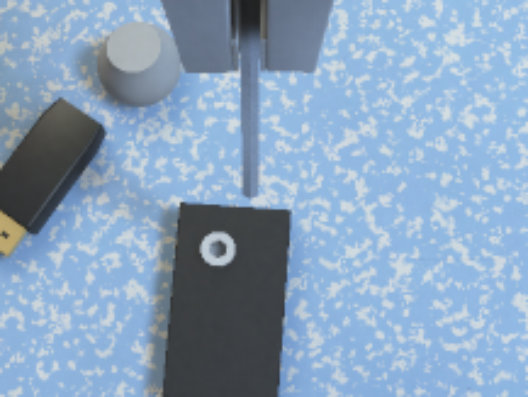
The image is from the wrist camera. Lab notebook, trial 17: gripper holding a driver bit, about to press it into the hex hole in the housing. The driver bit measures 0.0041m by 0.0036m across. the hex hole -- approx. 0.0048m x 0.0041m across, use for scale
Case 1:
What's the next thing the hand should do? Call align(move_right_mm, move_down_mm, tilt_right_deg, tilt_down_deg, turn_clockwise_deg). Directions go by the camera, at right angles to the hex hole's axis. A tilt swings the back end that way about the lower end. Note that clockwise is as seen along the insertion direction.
align(-8.7, 6.7, -1, 17, 4)

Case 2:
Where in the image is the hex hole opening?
(217, 248)

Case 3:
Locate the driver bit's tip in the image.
(250, 191)

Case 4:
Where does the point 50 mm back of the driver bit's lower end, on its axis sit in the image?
(250, 44)

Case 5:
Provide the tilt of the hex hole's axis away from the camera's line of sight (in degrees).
12°

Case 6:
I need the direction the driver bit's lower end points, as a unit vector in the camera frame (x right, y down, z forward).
[-0.01, 0.53, 0.85]

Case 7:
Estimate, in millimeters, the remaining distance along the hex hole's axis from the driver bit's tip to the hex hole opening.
Unclear from nearly end-on: roughly 13 to 39 mm. A look from the side would settle it.

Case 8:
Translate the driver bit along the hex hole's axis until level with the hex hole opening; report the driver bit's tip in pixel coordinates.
(252, 223)
